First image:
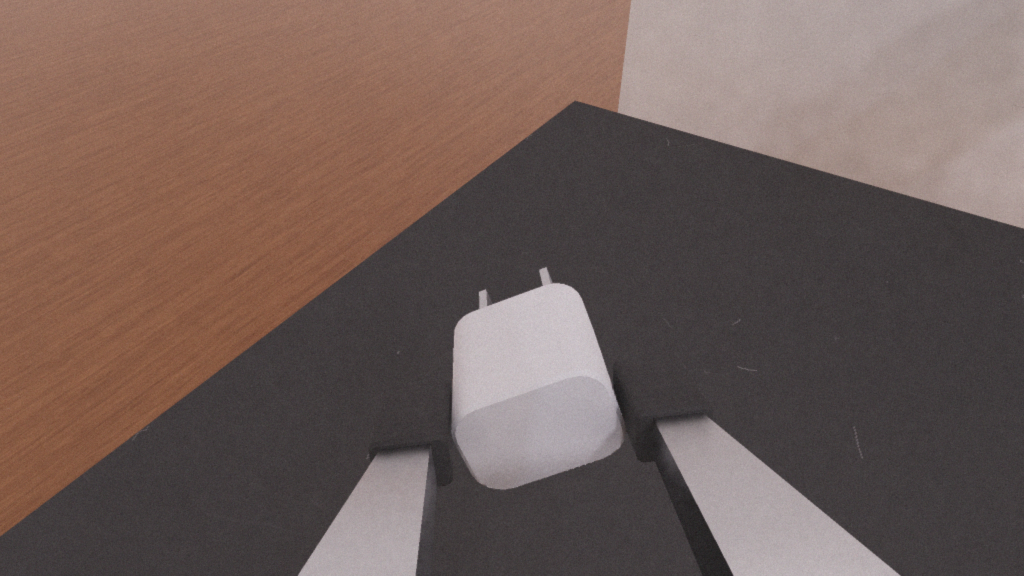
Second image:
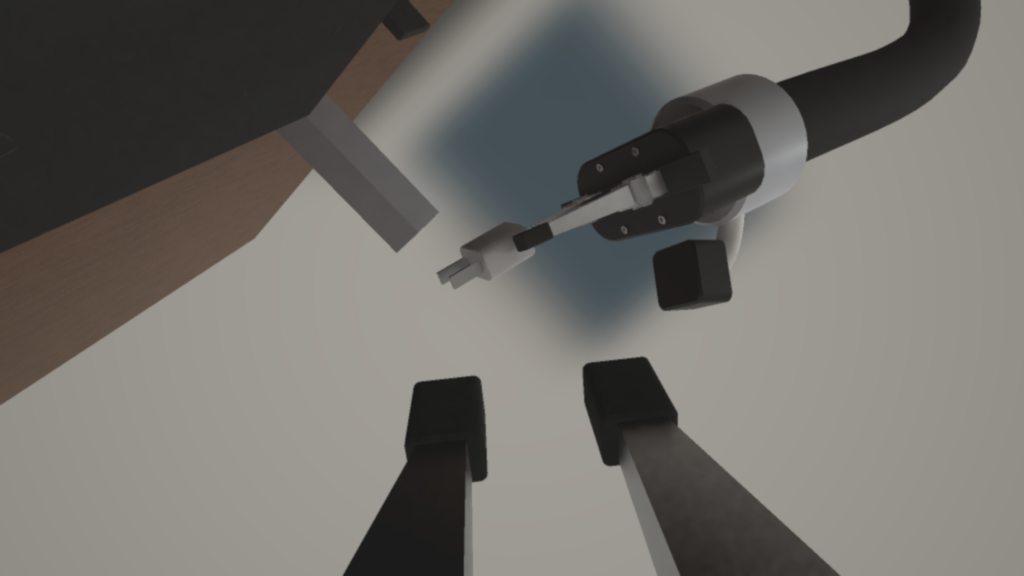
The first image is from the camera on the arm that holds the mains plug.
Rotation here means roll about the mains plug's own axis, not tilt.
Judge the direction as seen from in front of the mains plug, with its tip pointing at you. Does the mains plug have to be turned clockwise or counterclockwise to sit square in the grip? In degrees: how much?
16° counterclockwise

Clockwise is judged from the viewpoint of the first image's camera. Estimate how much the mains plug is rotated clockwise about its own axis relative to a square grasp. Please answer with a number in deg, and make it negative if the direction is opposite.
-16

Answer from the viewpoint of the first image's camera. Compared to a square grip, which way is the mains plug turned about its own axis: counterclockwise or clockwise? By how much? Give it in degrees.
16° counterclockwise

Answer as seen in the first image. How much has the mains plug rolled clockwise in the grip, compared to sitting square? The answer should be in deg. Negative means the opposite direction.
-16
